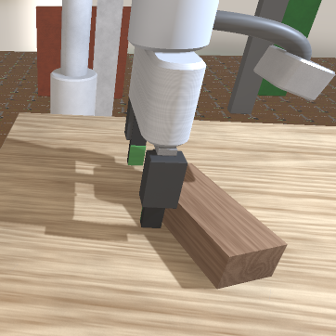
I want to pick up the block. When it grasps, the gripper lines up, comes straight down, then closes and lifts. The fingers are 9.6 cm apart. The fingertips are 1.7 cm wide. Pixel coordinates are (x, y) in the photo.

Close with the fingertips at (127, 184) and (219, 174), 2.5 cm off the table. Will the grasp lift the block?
Yes
